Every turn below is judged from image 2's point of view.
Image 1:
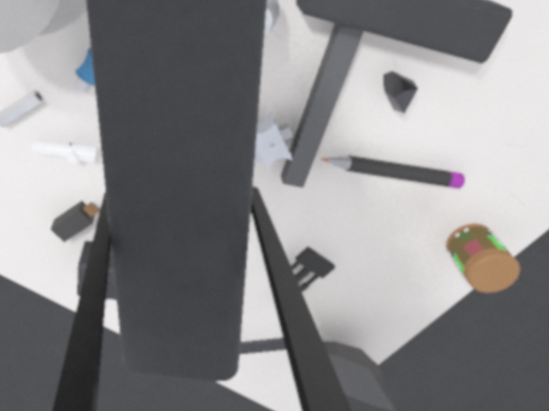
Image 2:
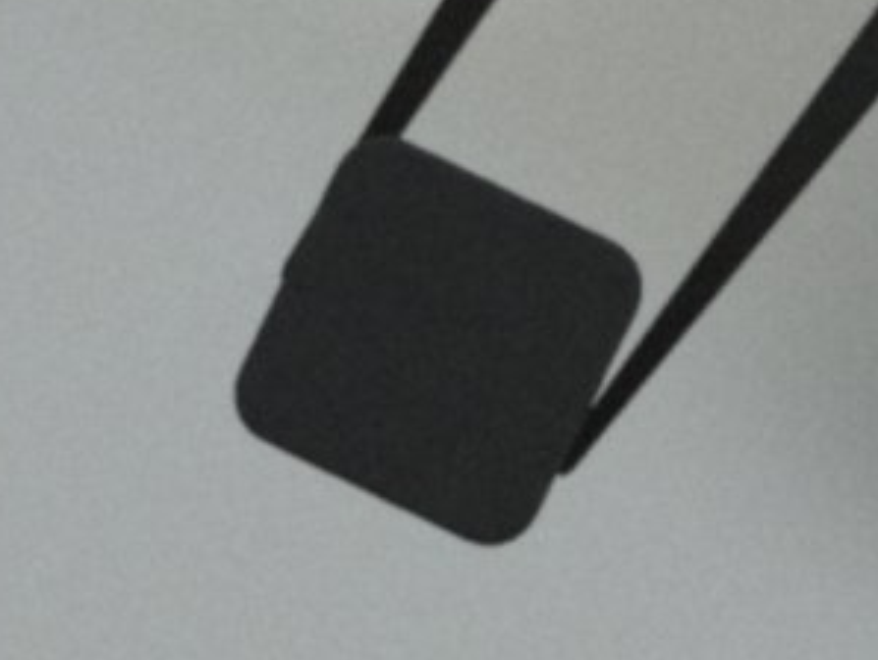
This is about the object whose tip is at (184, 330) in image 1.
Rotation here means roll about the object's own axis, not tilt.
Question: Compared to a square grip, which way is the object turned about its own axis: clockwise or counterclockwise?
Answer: Counterclockwise
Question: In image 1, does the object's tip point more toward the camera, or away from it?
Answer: Away
